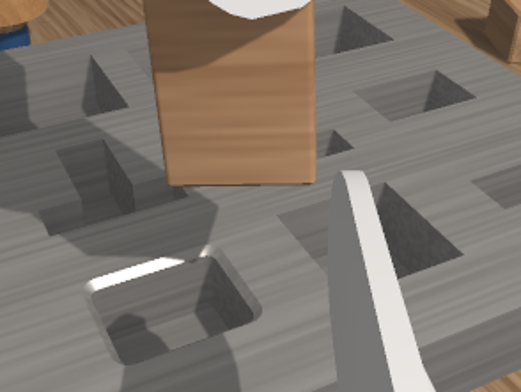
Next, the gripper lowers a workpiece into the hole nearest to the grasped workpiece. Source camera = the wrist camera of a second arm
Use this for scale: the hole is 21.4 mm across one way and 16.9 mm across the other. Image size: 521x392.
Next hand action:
Swing the workpiece's back end 3.4° to the right and 7.3° toward the viewer, pivoting on its tip. Twist it 30.8° anticlockwise, as seen from its back end. Shift the workpiece 11.4 mm to the left and 2.7 mm toward the viewer. Then guide it straight in.
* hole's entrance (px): (170,299)
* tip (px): (244,161)
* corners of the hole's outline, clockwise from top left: (87,286), (211,247), (258,313), (122,361)
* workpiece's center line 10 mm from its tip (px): (240,93)
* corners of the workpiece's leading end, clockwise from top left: (187,141), (311,138), (310,185), (172,187)
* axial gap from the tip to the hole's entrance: 23.3 mm
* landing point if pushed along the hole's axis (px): (244,284)
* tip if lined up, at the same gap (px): (161,176)
